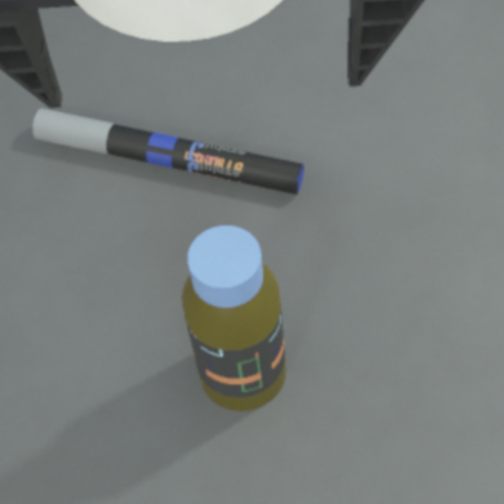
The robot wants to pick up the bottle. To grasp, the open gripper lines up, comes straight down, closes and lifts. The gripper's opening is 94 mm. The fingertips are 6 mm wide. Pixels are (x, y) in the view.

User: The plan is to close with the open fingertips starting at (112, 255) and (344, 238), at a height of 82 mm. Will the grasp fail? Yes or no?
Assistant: Yes
